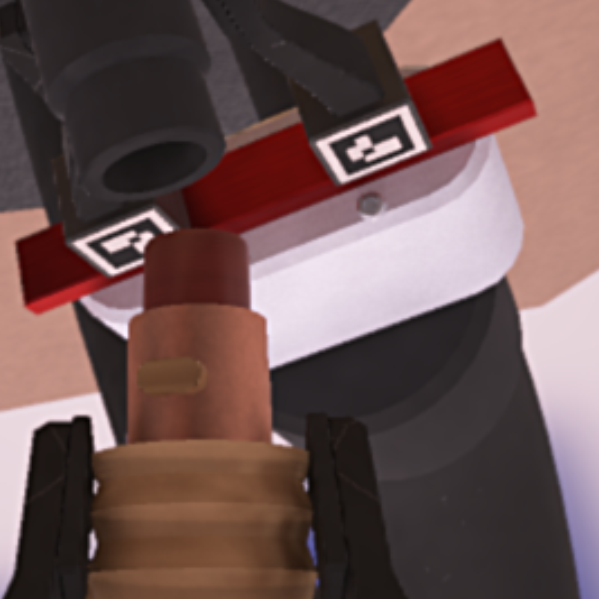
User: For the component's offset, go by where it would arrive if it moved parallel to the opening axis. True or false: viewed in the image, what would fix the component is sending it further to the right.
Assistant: False
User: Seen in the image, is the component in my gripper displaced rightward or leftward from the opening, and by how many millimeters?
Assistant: Rightward, 2.0 mm
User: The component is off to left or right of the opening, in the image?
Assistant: Right
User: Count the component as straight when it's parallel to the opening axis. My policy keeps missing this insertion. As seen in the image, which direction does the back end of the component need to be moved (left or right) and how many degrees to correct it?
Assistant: Right, 15.0 degrees
